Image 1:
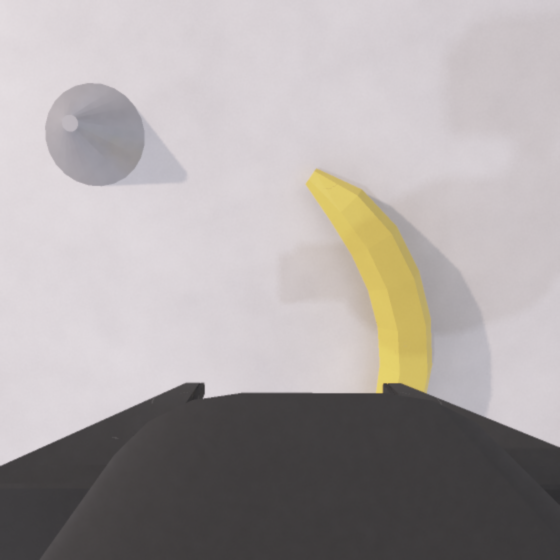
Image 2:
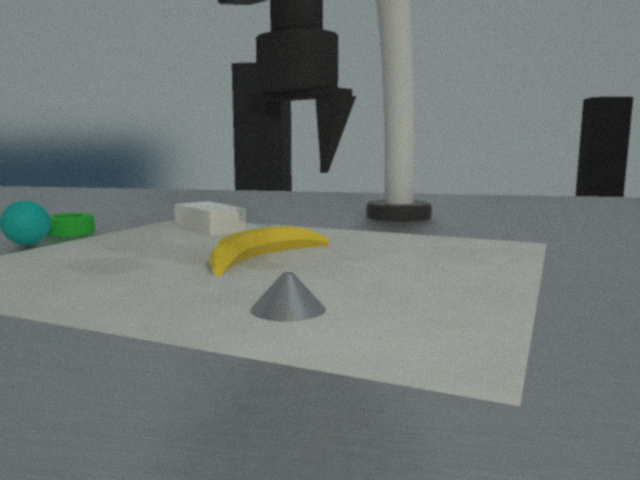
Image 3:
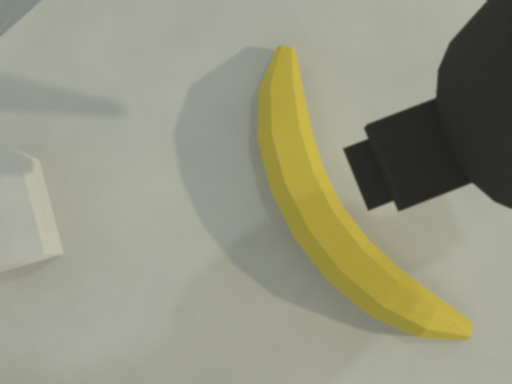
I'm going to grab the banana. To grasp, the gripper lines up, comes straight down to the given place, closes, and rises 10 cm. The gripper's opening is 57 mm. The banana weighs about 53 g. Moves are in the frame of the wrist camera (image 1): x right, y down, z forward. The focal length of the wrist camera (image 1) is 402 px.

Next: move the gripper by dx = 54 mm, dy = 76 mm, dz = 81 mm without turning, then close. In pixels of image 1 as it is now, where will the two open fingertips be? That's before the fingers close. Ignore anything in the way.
(336, 492) and (445, 492)

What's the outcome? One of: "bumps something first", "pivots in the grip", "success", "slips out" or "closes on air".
closes on air
